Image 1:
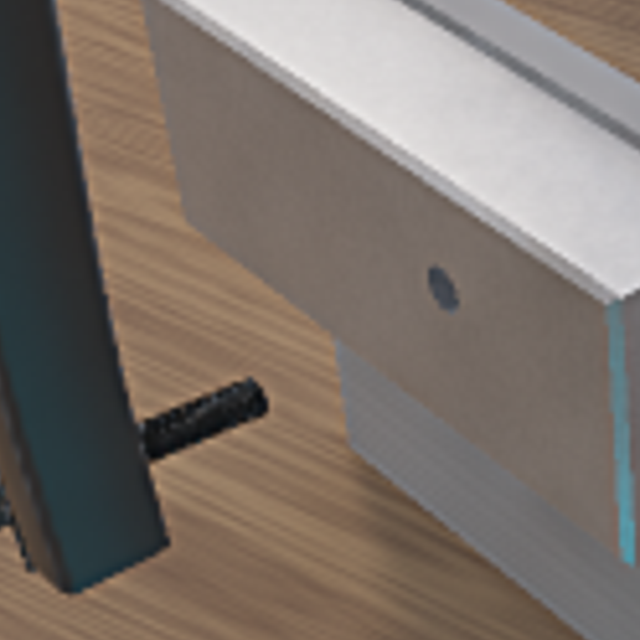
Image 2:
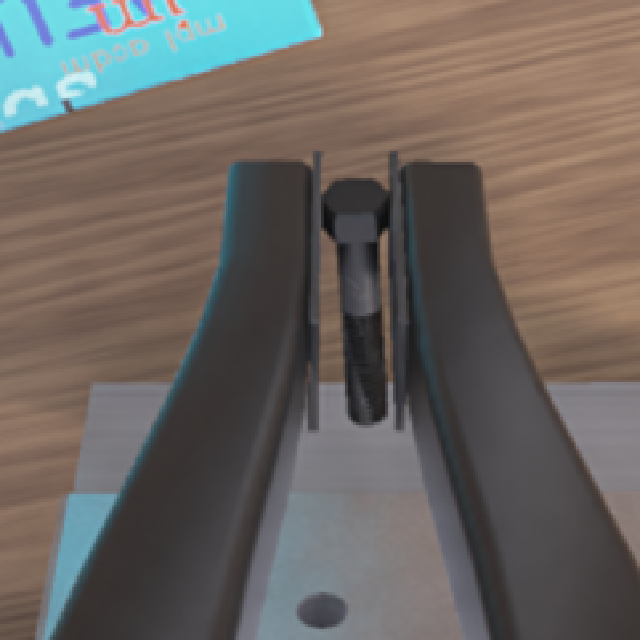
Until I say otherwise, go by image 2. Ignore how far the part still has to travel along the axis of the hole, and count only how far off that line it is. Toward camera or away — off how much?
6 mm away from the camera.
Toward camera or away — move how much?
6 mm toward the camera.
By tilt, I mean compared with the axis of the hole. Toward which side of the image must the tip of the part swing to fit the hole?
Left
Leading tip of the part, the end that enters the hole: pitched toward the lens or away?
Away
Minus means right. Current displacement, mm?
-4 mm
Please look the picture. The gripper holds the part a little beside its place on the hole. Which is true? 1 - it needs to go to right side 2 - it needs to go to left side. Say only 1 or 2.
2
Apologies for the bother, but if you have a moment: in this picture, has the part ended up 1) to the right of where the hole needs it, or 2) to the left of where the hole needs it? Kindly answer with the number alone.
1
